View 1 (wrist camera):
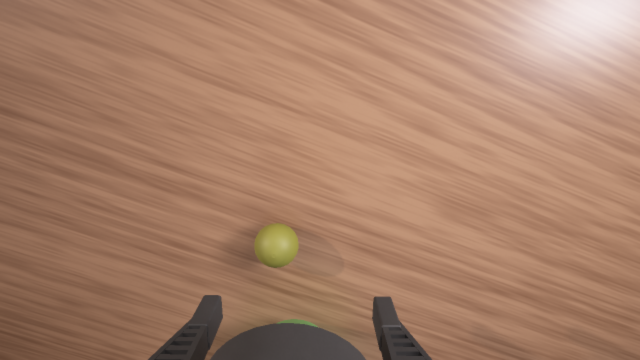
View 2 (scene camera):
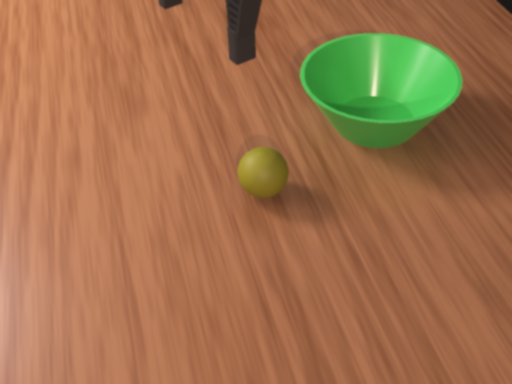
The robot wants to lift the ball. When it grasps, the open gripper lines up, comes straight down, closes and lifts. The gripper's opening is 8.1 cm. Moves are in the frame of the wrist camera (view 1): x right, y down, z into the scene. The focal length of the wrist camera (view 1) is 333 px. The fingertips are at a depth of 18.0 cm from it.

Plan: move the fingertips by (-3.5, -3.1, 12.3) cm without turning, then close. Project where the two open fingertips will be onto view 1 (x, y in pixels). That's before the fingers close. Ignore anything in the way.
(224, 221) and (313, 222)

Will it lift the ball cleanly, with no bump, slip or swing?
No

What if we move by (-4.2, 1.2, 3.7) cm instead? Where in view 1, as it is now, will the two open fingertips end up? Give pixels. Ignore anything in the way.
(174, 303) and (299, 304)

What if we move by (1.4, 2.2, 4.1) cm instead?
(262, 317) and (384, 318)

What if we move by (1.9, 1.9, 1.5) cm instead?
(262, 328) and (400, 329)

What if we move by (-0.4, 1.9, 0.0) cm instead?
(214, 342) and (365, 343)

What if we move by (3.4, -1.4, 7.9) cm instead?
(295, 250) and (400, 251)

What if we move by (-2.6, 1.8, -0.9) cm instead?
(166, 348) and (324, 349)

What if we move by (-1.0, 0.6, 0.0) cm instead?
(204, 317) and (354, 318)
